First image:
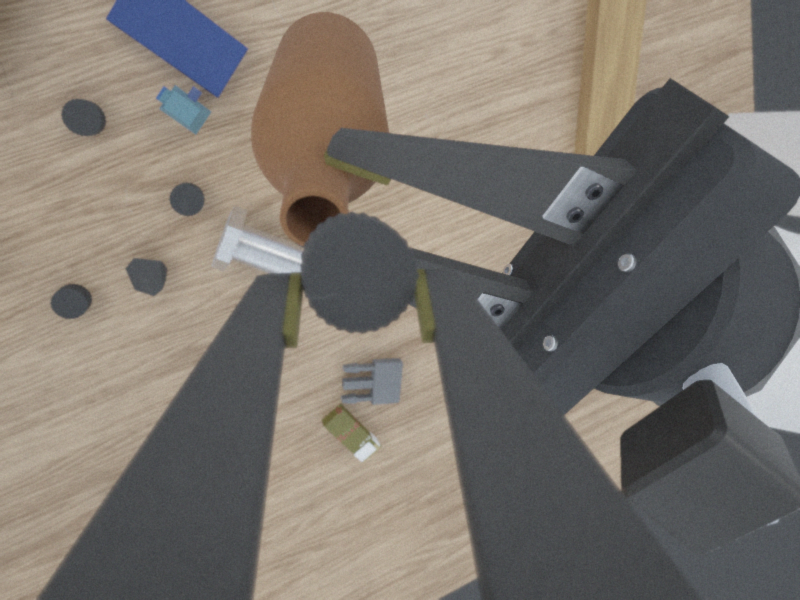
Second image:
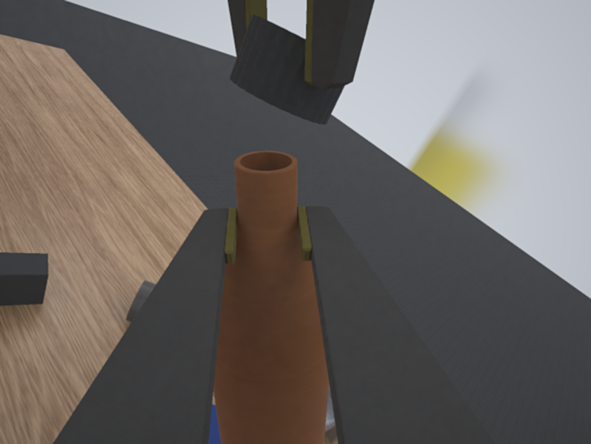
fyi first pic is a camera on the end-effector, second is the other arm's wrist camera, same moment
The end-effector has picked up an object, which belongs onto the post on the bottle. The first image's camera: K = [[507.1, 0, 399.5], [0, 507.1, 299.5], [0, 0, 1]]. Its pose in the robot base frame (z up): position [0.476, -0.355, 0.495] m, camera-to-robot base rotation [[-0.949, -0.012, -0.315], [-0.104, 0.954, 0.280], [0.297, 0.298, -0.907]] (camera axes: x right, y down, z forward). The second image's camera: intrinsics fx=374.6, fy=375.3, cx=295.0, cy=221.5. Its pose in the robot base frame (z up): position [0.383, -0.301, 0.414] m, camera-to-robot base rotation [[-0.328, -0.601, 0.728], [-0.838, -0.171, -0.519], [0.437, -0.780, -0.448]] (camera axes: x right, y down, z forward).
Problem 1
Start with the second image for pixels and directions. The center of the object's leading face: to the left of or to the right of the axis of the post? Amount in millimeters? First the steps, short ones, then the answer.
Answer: Leading end at (279, 100), post at (266, 161)
Gap along the axis ≈ 15.5 mm
Pushed straight on, it lands at (279, 173)
Its miss has a component of 13.6 px to the right
Scale that way ≈ 4.4 px/mm
Offset = 13.6 / 4.4 = 3.1 mm
Answer: 3.1 mm right
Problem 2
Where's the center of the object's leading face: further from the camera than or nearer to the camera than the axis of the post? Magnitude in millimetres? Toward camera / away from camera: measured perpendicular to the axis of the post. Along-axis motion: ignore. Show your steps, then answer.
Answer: The second image: leading end at (279, 100), post at (266, 161)
The first image: leading end at (353, 264), post at (314, 220)
Let g be the gap along the axis, d the offset away from the second image's camera, and s the offset to the right in the second image
s ≈ 3.1 mm
In the second image it looks 11.7 mm out along the axis: 0.94 g + 0.35 d - 0.01 s = 11.7
In the first image it looks 8.4 mm across the axis (right is positive): -0.95 d + 0.31 s = 8.4
Solving: g = 15.4 mm, d = -7.8 mm
Answer: 7.8 mm nearer
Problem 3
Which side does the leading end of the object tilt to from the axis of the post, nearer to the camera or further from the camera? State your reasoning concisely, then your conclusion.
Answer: If it were straight, the object would be seen about 78° from end-on
It's seen about 83° from end-on
Its back end leans 83 - 78 = 5° further from the camera, so its leading end points nearer to the camera
Answer: Nearer
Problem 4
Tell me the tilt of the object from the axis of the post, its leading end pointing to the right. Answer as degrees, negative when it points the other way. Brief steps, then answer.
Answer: Leading end at (279, 100)
10 mm back along its center line: (300, 50)
If it were straight, that would be at (278, 45)
The difference has a component of 21.9 px to the right
At about 5.35 px/mm, that's 21.9 / 5.35 = 4.1 mm
Its back end leans asin(4.1 / 10) = 24° that way, so its leading end points to the left
Answer: -24
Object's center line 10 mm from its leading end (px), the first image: (360, 276)
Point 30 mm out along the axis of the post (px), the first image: (306, 311)
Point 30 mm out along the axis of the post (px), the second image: (262, 15)
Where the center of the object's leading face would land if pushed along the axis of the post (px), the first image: (352, 223)
